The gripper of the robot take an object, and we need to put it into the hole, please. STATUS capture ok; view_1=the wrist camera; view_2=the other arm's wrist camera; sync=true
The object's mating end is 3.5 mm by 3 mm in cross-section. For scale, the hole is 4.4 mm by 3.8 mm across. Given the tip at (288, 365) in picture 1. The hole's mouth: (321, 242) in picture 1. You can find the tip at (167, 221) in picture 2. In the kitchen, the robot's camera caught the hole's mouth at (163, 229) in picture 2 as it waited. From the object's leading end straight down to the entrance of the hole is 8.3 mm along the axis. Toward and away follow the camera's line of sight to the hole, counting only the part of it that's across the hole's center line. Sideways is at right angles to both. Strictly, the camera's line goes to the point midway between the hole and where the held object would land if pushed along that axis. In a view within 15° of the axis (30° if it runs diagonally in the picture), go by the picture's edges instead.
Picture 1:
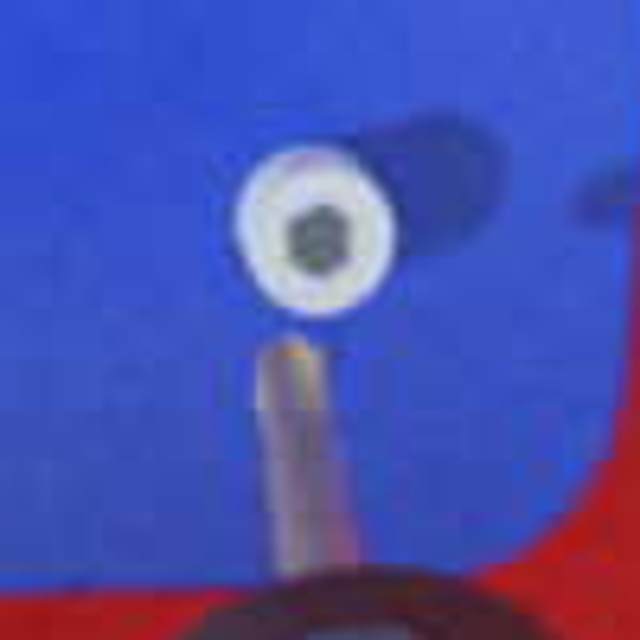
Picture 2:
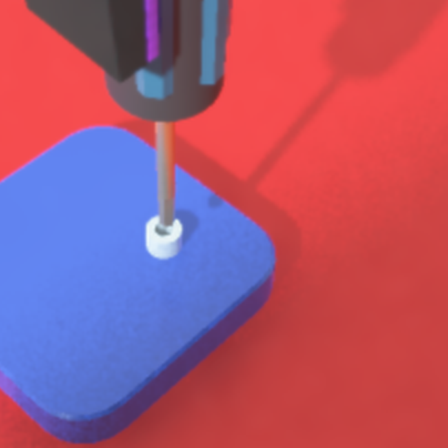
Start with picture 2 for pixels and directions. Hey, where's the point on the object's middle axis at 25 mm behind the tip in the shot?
(165, 143)
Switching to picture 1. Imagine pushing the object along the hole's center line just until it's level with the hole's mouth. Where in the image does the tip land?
(267, 317)
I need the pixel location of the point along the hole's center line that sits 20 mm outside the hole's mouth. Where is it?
(381, 357)
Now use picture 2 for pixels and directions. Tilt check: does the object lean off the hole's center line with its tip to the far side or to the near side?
far side
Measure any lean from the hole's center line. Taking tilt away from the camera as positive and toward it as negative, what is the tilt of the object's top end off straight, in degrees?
-6.0°
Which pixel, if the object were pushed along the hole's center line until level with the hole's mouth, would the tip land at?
(167, 246)
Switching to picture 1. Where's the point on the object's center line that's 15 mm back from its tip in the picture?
(307, 490)
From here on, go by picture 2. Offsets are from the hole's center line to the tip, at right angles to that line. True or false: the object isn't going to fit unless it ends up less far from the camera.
False
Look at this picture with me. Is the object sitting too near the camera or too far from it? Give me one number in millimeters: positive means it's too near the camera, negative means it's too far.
+4.7 mm
